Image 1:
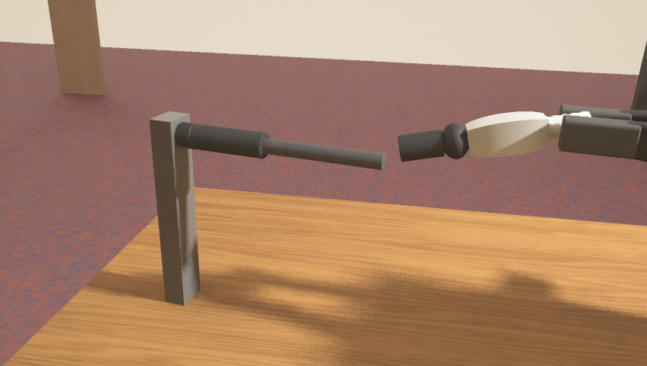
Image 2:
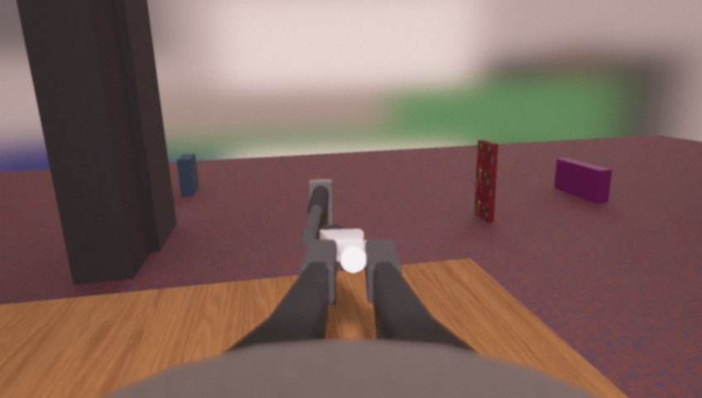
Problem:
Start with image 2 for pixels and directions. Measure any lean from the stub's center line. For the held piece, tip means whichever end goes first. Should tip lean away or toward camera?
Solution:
toward
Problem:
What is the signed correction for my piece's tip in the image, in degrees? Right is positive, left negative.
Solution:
6°
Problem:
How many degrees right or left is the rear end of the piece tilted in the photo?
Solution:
6° right.
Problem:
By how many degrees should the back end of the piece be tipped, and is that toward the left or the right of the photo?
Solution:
6°, toward the left.
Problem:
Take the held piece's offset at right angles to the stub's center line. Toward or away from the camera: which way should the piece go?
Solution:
Away from the camera
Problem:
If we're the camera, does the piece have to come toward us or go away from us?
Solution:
away from us
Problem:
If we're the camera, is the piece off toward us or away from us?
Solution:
toward us
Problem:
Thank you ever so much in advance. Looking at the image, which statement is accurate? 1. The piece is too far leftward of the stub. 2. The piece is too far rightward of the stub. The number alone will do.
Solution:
2
